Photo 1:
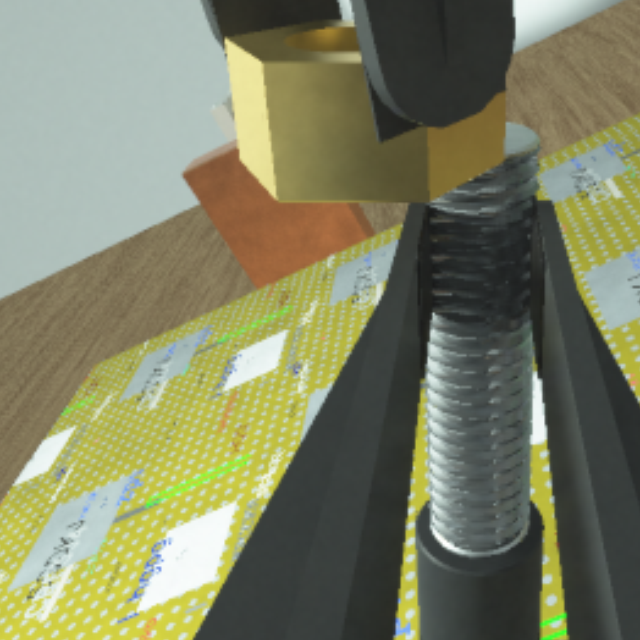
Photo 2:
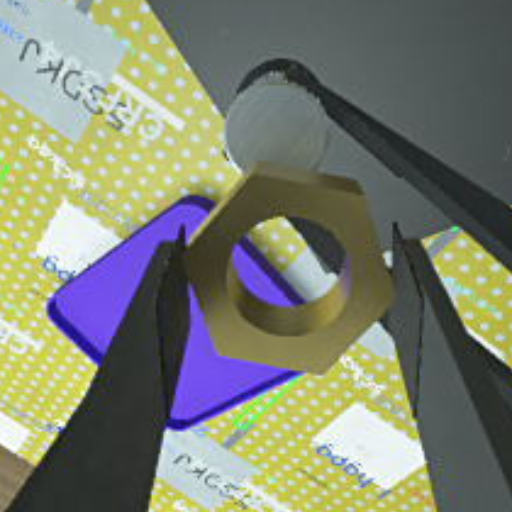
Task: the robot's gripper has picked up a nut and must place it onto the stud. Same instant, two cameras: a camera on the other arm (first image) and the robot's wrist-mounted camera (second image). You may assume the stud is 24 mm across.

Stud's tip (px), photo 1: (479, 135)
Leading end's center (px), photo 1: (372, 162)
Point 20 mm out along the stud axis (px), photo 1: (479, 27)
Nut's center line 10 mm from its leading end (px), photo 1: (368, 103)
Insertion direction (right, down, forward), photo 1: [0.00, 0.92, 0.40]
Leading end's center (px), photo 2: (288, 253)
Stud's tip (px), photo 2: (275, 136)
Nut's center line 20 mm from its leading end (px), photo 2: (288, 277)
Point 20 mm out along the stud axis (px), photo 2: (274, 146)
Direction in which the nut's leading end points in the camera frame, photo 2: [0.03, -0.26, 0.96]
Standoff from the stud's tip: 1 mm
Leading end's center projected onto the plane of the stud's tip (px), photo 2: (288, 252)
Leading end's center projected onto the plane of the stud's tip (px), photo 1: (372, 167)
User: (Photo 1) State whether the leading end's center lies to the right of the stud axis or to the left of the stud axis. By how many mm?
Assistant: Left, 19 mm
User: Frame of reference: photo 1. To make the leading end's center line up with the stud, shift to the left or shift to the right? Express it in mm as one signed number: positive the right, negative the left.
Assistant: 19
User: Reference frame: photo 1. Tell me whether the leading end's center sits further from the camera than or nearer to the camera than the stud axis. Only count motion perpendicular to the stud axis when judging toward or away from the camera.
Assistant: Nearer
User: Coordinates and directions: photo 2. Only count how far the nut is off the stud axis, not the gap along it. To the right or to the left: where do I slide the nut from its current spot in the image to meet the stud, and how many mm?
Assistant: To the left, 3 mm
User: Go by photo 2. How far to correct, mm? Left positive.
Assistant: 3 mm
